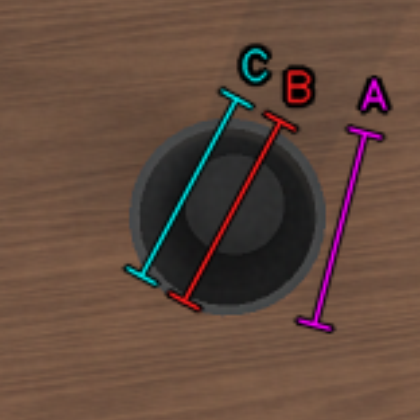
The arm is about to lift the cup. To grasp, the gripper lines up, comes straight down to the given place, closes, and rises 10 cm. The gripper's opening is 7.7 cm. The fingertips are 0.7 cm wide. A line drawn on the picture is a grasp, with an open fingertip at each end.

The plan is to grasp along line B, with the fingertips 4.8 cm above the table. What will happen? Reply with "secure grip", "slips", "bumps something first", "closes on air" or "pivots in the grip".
secure grip
